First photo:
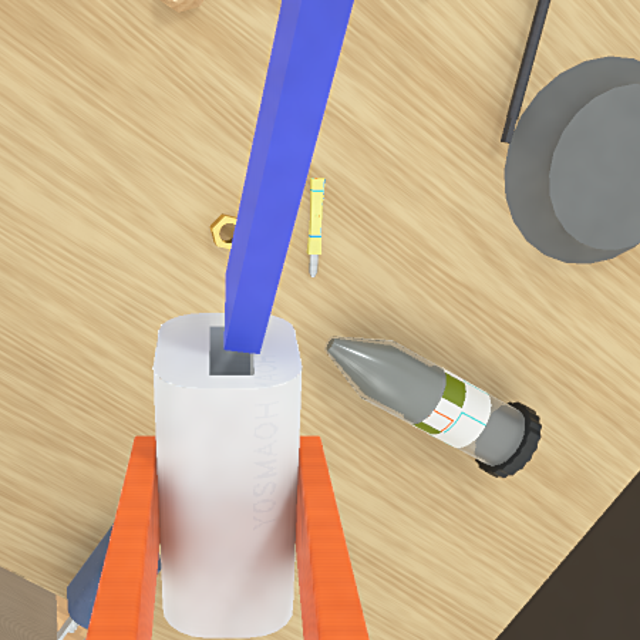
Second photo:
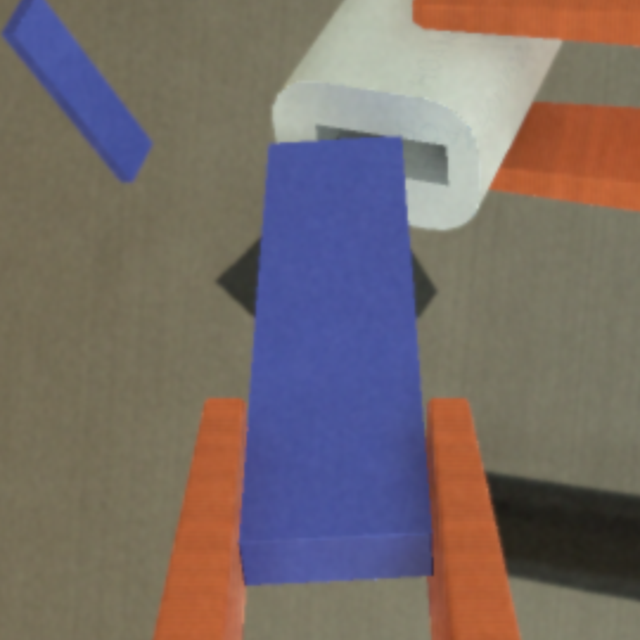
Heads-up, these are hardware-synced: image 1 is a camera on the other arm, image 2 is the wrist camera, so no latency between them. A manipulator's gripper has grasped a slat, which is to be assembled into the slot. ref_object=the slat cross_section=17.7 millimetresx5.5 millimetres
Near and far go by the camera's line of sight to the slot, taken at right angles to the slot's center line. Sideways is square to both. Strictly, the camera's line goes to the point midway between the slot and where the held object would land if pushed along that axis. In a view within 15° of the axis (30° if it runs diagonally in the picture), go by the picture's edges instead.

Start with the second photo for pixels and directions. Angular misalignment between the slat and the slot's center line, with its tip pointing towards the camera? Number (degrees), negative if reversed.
-19
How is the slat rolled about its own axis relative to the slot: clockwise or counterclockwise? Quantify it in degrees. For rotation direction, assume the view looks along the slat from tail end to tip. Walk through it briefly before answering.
Across its tip, its midline runs from (270, 161) to (402, 153)
Matched to the slot, that would run from (270, 160) to (402, 153)
So it's rolled about 0°
=> 0°
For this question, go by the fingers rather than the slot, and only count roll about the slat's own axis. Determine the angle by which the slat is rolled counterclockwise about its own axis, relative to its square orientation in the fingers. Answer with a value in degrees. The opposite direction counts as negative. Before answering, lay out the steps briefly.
Across its tip, its midline runs from (270, 161) to (402, 153)
Square in the fingers, that would run from (270, 157) to (402, 157)
So it's rolled about 4° counterclockwise
=> +4
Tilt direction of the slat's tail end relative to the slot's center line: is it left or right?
right
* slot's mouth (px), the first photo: (231, 349)
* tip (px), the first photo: (241, 312)
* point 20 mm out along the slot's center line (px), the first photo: (231, 224)
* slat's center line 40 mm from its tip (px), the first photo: (294, 86)
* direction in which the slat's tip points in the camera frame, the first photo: [-0.16, 0.66, 0.74]
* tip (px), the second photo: (336, 157)
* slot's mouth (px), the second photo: (381, 154)
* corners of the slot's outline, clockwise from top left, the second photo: (315, 124), (446, 145), (448, 185), (320, 163)
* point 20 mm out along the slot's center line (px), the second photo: (326, 247)
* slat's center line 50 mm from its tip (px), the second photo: (336, 379)
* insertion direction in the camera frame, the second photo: [0.36, -0.67, 0.65]
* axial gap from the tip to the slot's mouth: 4.3 mm
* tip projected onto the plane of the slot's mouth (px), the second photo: (348, 138)
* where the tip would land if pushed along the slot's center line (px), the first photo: (241, 337)
